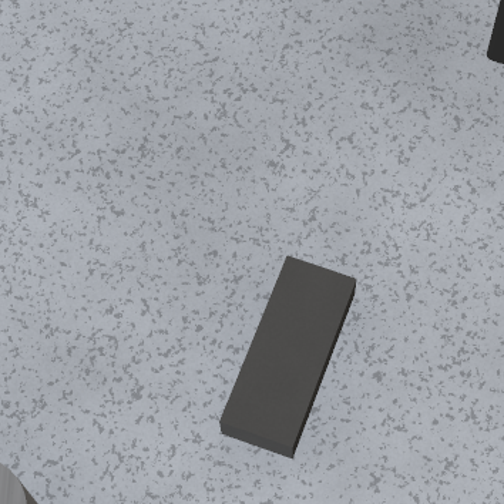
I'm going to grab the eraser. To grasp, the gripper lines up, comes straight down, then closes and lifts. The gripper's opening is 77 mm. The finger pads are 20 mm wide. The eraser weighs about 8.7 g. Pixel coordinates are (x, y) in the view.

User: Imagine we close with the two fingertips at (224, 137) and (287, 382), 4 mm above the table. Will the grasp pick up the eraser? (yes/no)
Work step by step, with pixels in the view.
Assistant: Way in: a finger hits the eraser at (247, 386).
Answer: no
